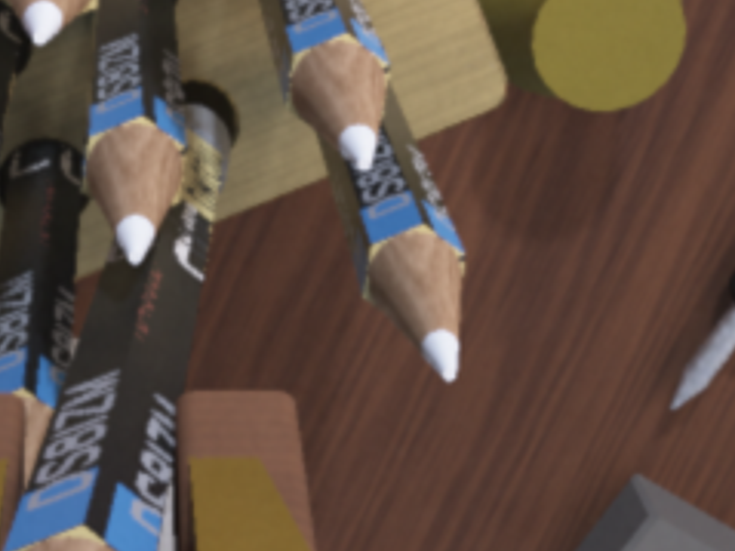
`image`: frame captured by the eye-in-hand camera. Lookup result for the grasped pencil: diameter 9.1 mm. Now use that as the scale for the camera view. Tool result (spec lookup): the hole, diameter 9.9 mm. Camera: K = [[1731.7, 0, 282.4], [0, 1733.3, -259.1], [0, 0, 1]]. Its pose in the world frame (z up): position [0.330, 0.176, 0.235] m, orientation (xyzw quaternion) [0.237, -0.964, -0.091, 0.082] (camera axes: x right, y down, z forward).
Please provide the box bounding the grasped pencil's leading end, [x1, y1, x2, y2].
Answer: [155, 111, 221, 176]

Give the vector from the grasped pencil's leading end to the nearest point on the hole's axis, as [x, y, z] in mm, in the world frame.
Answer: [-0.7, 0.1, 0.0]

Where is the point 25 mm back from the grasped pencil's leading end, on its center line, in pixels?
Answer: (171, 211)

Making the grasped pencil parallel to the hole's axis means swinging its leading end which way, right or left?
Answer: left

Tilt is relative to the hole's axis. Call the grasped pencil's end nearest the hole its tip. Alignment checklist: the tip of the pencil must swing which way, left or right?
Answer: left

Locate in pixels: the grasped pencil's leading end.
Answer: (188, 144)

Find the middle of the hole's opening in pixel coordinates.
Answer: (192, 124)

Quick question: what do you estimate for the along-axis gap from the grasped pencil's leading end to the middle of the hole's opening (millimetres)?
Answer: 7

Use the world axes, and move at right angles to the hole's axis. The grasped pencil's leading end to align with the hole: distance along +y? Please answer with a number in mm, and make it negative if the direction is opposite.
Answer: 0

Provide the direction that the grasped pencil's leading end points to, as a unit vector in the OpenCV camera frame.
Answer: [0.01, -0.02, 1.00]

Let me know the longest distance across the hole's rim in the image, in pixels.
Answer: 89

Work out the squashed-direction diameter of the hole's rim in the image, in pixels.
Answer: 84

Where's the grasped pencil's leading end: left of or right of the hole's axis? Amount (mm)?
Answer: 1 mm left

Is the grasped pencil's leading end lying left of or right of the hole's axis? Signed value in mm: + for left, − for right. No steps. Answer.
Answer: +1

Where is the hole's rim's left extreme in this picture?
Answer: (148, 129)

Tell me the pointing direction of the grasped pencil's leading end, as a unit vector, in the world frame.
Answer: [-0.20, 0.12, -0.97]

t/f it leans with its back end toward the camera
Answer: true

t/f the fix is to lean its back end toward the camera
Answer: false

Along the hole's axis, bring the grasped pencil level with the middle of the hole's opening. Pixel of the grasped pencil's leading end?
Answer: (186, 121)

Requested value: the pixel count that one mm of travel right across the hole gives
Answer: 8.9

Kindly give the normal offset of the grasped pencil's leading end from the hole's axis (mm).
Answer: 1
